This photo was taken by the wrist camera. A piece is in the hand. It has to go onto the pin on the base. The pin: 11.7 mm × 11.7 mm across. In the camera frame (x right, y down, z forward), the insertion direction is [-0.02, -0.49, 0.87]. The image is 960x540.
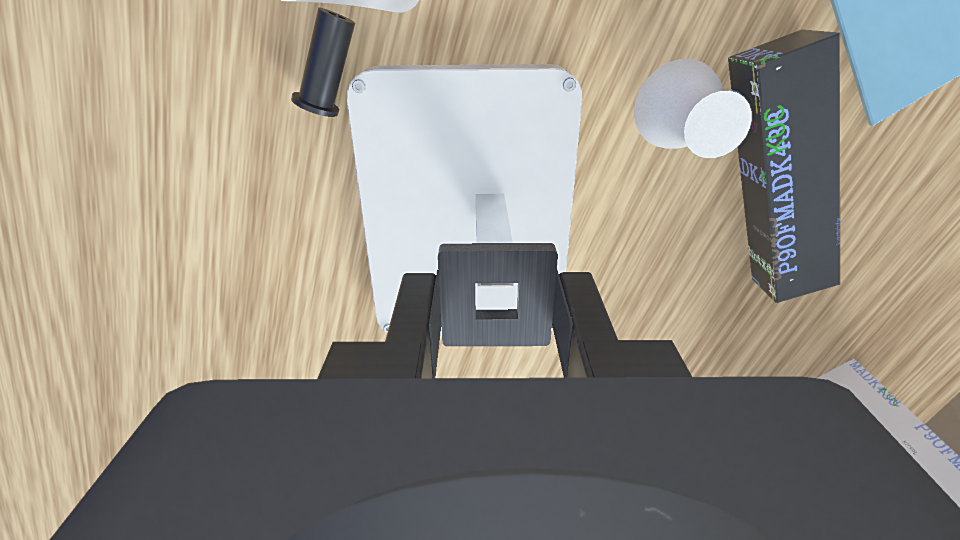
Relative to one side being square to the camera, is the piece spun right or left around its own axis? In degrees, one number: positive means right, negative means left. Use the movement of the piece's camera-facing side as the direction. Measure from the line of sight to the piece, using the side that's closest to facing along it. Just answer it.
4
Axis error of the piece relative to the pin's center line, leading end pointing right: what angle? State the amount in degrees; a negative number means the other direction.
1
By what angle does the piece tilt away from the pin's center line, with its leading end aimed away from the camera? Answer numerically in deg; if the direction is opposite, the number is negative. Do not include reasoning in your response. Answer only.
-1
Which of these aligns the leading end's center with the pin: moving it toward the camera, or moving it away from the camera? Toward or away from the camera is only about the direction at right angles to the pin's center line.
Toward
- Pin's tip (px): (495, 272)
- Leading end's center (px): (496, 292)
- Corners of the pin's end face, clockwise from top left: (480, 259), (511, 258), (510, 284), (480, 285)
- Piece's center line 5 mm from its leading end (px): (497, 301)
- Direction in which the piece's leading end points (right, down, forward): [0.00, -0.50, 0.87]
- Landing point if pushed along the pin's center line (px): (495, 275)
